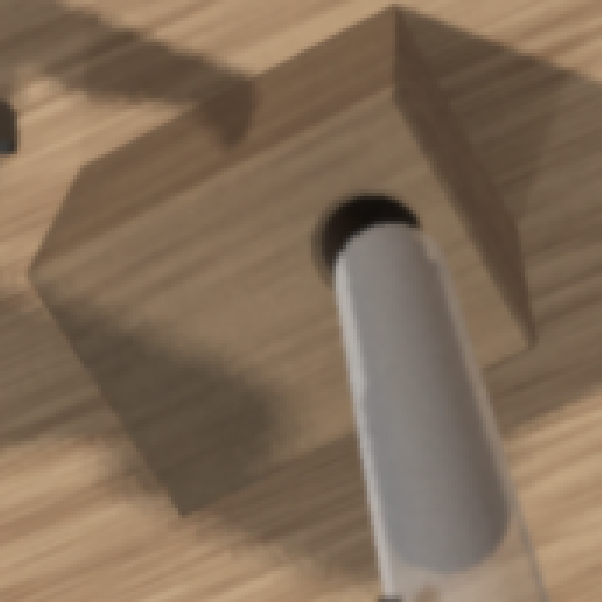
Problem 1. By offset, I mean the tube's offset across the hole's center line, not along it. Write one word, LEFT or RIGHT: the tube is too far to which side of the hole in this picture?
RIGHT
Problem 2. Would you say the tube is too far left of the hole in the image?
No
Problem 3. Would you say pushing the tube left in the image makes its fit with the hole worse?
No
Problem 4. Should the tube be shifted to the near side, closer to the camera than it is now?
No
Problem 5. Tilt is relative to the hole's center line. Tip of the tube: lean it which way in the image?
Right
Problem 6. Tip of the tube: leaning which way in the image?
Left
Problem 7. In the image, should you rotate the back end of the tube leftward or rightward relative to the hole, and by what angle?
Leftward, 5°
